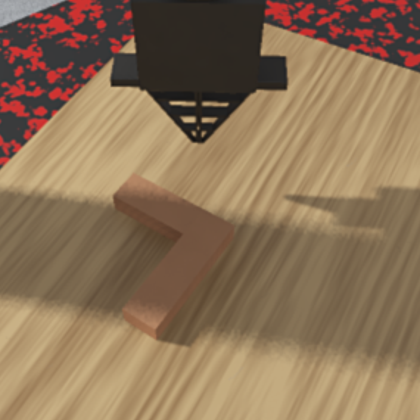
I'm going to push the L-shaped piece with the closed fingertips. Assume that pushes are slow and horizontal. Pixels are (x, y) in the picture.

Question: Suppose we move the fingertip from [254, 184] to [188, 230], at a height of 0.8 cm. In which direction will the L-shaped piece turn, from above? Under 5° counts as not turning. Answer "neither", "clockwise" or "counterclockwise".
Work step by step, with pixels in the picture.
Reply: In the picture, it goes mostly left.
The center of mass is at [171, 245].
The push's line passes through the center of mass.
Pushing left, through the center of mass, slides it with almost no turn.
Answer: neither
